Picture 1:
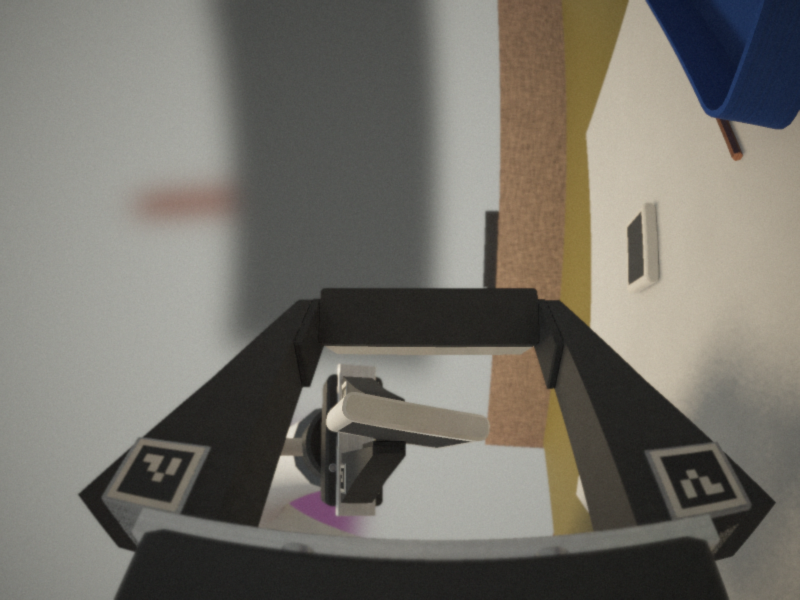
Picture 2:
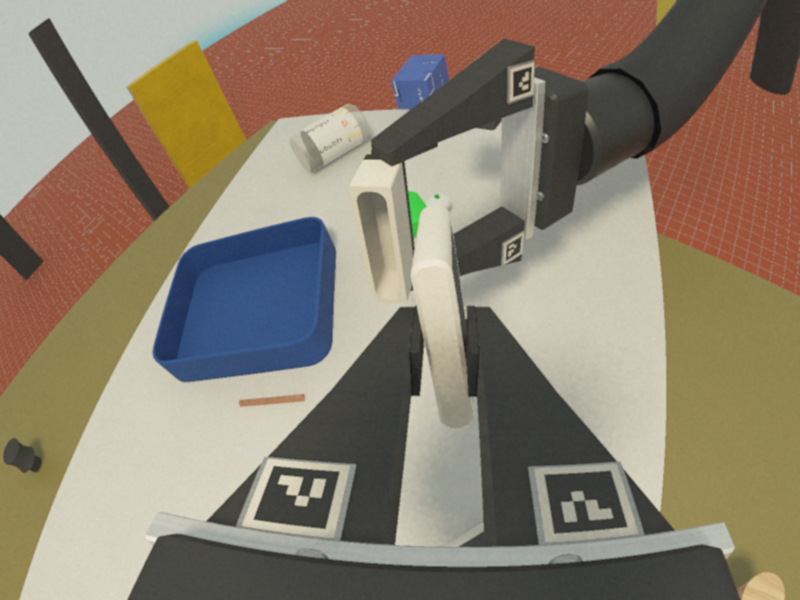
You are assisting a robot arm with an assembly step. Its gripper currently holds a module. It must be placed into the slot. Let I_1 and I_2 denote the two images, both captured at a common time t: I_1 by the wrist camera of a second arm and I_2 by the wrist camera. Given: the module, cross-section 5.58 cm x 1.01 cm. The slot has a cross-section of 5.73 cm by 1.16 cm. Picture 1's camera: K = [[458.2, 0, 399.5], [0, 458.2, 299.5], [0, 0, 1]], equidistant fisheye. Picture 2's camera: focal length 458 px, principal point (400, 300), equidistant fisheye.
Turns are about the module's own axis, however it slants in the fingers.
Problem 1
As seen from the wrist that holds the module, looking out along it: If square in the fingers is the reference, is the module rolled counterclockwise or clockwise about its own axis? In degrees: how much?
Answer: counterclockwise, 9°
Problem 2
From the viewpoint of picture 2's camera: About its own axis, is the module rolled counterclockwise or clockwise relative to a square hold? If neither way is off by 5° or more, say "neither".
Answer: counterclockwise
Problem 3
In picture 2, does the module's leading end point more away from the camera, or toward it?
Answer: away
